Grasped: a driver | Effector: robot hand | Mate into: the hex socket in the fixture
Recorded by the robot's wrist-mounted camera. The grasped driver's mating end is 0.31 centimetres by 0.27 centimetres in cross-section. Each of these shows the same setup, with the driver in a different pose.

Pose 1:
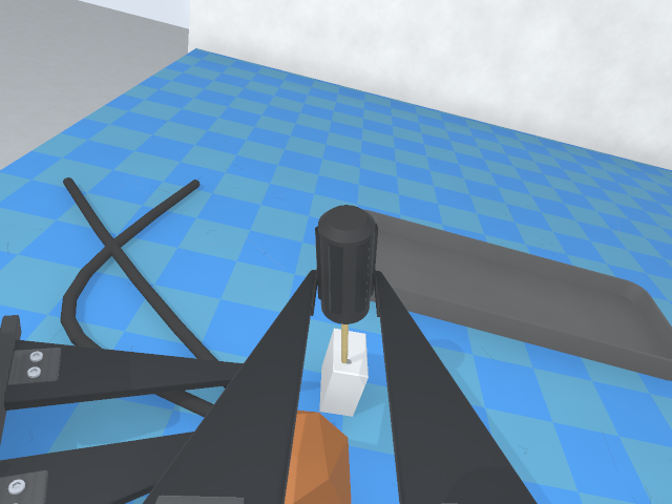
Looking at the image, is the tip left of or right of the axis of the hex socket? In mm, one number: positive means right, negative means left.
-2
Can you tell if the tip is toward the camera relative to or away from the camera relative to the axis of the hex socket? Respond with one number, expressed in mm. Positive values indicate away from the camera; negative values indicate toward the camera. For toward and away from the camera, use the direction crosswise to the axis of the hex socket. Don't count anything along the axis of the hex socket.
-2
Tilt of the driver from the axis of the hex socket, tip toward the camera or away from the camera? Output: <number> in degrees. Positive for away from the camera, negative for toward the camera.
12
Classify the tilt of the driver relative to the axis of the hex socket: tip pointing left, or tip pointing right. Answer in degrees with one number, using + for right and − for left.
10
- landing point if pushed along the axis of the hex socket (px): (343, 363)

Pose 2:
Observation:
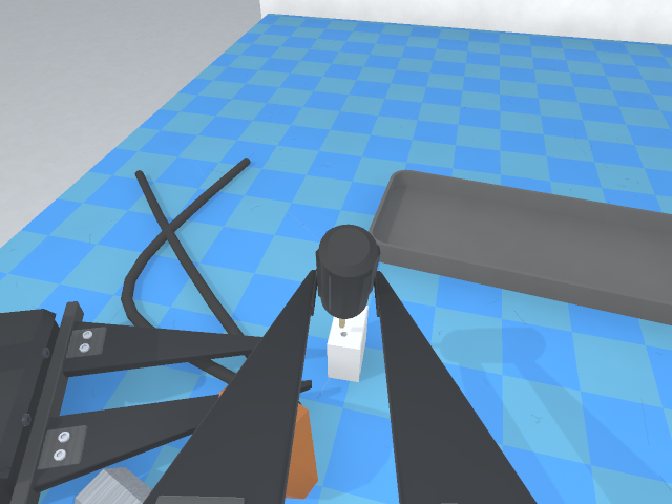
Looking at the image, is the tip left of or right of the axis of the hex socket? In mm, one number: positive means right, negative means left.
-1
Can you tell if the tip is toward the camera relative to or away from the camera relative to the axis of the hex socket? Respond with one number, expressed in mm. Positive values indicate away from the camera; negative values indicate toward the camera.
0
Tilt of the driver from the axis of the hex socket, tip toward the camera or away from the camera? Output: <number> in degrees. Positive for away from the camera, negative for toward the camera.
20
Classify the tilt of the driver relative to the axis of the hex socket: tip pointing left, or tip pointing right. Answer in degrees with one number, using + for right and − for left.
-1
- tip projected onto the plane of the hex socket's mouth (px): (341, 333)

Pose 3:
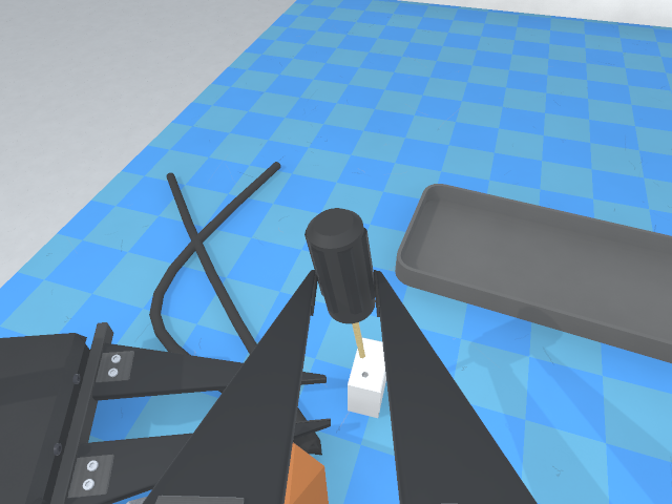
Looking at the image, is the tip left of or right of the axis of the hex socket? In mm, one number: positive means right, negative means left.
-2
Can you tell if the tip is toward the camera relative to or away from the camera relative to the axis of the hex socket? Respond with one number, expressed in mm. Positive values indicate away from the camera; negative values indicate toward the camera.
-1
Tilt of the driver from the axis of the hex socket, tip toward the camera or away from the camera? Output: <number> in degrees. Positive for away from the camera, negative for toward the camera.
-1
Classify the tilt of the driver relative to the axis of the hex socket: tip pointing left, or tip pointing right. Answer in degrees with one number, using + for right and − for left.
8
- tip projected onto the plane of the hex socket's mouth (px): (361, 375)

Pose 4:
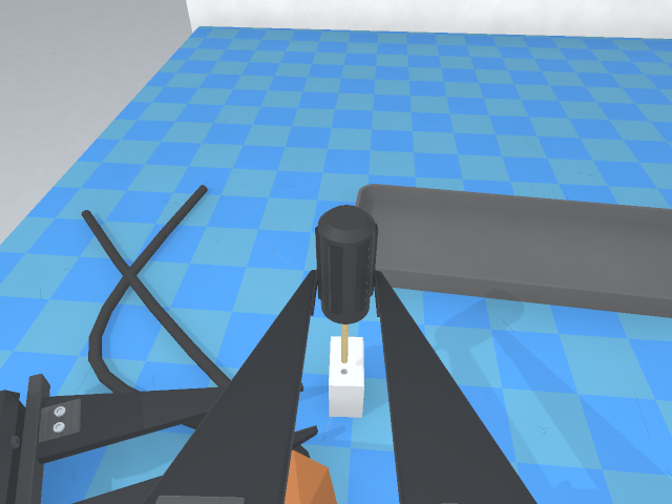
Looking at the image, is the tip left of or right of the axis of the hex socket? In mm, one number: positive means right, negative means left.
0
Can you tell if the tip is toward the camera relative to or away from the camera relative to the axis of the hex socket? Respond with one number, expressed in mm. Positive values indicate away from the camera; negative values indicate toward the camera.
0
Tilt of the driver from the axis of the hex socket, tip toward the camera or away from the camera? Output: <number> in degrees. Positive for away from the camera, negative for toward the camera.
0
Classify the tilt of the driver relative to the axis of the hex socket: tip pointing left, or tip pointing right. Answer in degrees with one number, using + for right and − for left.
0
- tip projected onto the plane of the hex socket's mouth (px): (344, 371)
